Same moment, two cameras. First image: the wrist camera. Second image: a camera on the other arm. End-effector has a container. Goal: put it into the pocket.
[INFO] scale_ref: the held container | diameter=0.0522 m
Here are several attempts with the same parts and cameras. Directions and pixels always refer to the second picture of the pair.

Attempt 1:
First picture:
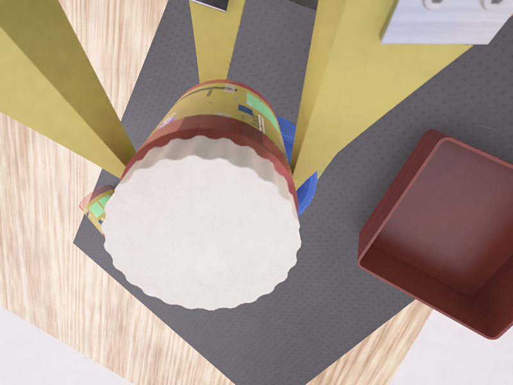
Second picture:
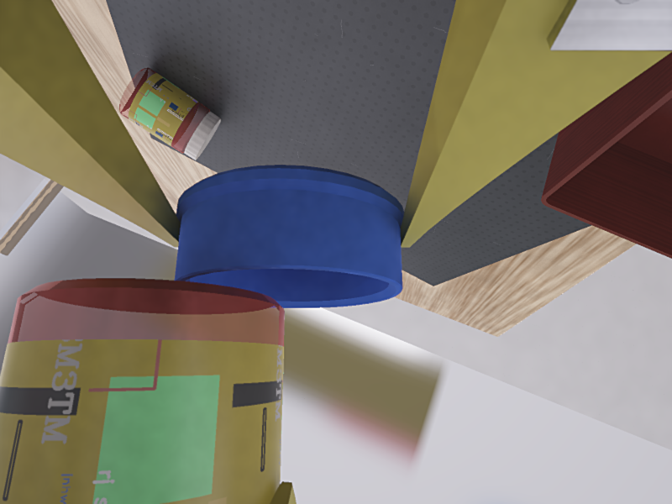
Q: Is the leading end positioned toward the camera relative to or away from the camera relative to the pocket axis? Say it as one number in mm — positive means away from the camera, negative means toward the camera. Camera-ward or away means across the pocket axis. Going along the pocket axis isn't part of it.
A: -17.0
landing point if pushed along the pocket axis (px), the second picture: [170, 274]
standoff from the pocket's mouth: 6.0 mm

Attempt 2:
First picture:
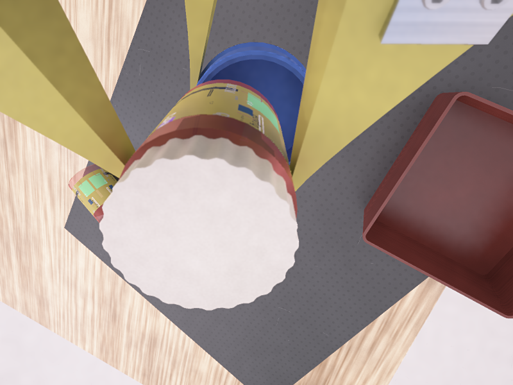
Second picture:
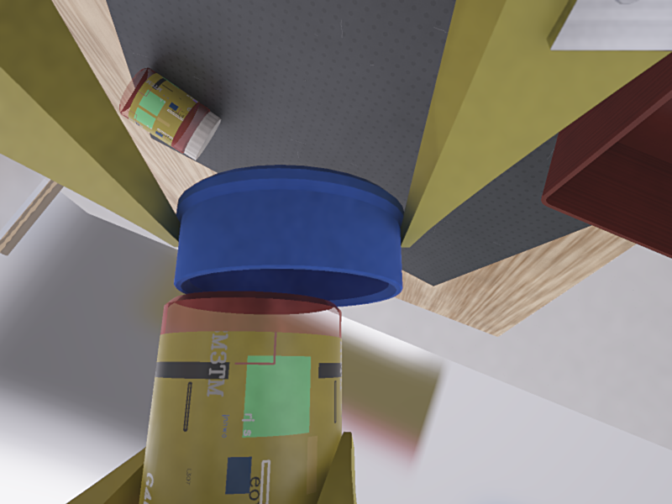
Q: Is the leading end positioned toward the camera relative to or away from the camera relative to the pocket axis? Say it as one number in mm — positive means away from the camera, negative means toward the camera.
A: 11.1
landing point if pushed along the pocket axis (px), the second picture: [257, 298]
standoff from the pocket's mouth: 2.0 mm
